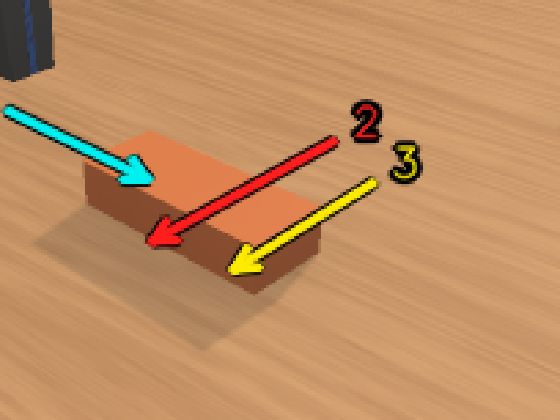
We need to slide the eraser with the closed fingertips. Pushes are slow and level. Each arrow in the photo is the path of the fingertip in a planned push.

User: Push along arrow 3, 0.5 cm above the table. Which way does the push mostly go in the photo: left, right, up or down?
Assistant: left

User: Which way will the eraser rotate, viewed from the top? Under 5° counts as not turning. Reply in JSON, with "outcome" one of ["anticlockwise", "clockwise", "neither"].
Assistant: {"outcome": "clockwise"}
